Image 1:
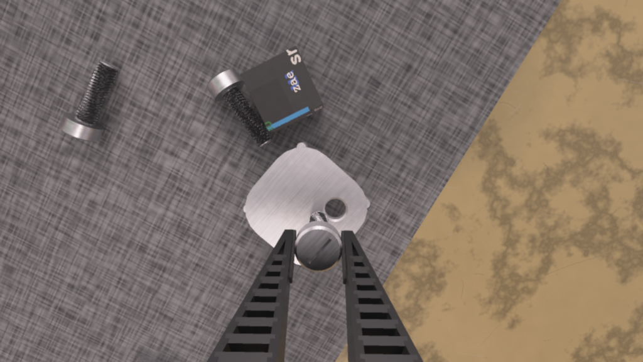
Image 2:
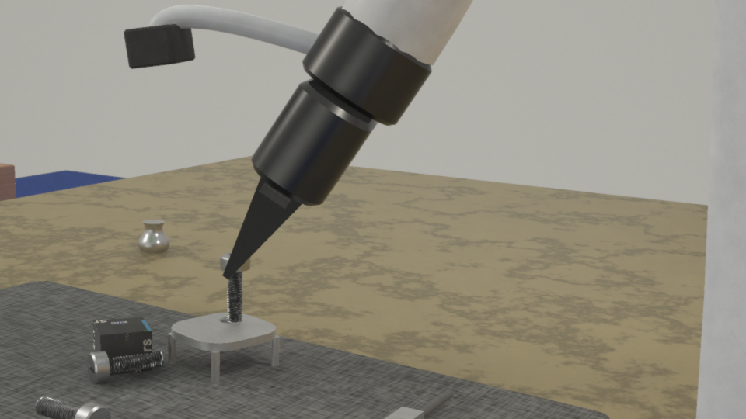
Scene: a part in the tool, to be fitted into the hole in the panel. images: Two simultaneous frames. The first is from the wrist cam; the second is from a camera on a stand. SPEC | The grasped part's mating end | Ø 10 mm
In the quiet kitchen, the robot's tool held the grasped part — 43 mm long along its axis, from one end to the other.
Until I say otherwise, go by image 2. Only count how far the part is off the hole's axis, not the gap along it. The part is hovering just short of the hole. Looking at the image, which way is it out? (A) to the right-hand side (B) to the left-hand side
A
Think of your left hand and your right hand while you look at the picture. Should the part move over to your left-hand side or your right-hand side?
It should move over to the left-hand side.
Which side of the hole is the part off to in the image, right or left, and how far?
Right, 3 mm
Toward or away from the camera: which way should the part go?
Away from the camera
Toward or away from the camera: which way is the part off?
Toward the camera
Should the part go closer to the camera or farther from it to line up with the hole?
Farther
